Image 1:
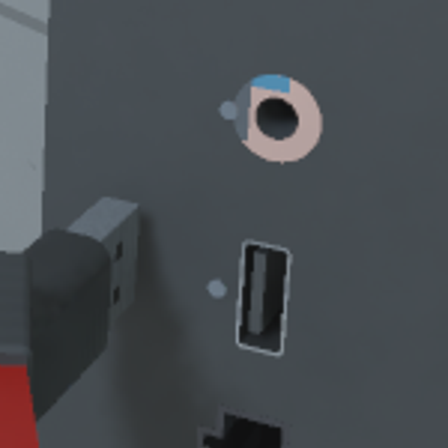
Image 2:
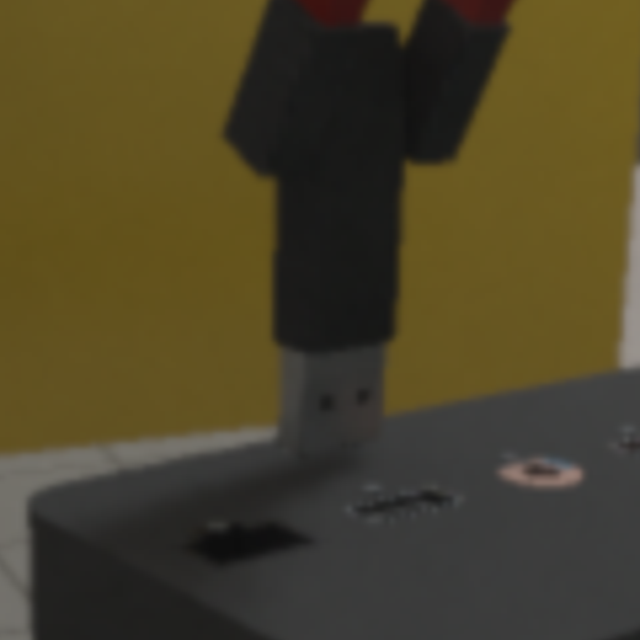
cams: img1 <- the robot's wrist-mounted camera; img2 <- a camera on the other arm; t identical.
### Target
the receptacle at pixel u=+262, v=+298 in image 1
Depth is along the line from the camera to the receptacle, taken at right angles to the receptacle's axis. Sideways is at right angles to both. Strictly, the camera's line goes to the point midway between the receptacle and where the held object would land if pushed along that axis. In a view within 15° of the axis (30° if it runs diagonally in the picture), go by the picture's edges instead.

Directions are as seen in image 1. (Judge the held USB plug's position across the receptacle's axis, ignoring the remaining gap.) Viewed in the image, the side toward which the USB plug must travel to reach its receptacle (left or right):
Right
